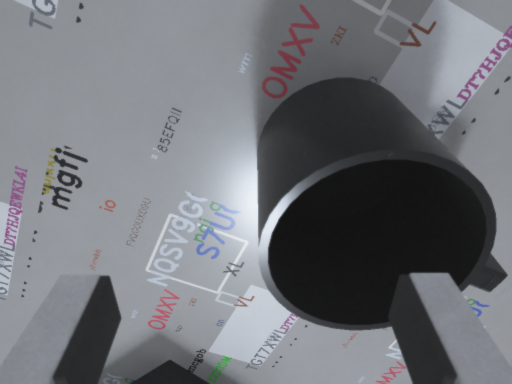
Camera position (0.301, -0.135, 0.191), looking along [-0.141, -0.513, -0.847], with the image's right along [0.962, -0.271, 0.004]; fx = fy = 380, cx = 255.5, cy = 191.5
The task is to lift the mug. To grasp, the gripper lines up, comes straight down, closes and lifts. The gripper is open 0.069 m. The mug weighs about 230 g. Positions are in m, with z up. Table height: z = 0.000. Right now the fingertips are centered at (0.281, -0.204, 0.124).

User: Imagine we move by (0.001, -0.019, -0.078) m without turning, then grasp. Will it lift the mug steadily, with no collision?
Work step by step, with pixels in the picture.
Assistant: Open fingertips: (190, 191) and (344, 191)
Their height above the table: 0.046 m
Way in: clear.
The fingers overlap it by 0.036 m from their tips.
Width at the pads: 0.005 m
Once gripped, the pads press on it head-on.
Weight: about 230 g
Center of mass: (357, 191), 0.047 m horizontally from the middle of where it's gripped
The pads can hold that.
Answer: Yes
